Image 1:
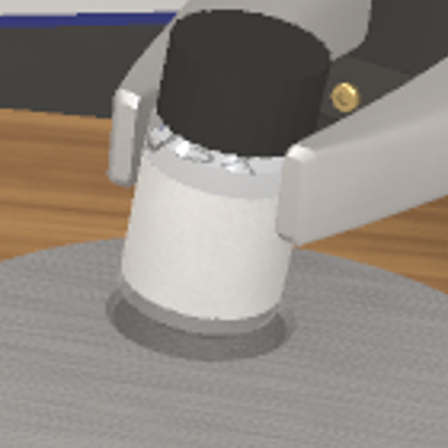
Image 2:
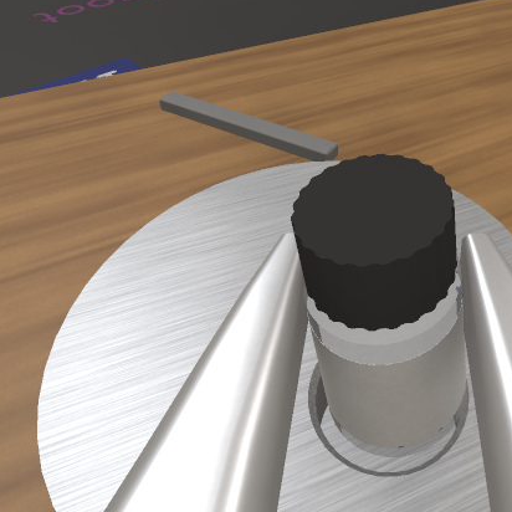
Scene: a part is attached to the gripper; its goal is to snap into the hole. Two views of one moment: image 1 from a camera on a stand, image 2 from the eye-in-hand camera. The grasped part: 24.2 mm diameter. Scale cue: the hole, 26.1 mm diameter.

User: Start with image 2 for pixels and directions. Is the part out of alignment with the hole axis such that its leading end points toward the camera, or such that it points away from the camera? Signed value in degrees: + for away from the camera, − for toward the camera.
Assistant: 0
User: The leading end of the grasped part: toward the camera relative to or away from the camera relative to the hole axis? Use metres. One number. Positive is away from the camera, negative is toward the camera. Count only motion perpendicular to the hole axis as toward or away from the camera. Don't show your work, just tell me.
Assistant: -0.0009
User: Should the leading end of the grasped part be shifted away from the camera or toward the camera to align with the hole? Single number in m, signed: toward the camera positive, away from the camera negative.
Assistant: -0.0009
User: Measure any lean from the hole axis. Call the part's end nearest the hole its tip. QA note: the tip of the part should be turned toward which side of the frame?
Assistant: Left
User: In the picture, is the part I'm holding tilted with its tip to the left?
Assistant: No
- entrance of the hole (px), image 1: [200, 315]
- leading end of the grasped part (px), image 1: [195, 303]
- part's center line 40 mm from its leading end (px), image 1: [247, 61]
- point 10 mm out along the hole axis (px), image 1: [207, 255]
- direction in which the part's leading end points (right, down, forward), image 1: [-0.13, 0.82, 0.56]
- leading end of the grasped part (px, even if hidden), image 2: [397, 389]
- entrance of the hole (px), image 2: [388, 388]
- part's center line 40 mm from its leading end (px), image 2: [374, 217]
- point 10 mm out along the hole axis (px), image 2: [389, 352]
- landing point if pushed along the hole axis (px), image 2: [397, 393]
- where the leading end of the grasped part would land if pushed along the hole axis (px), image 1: [195, 309]
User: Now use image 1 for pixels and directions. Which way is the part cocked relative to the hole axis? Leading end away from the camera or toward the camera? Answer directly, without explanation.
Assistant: away
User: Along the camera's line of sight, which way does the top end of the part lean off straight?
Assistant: Toward the camera
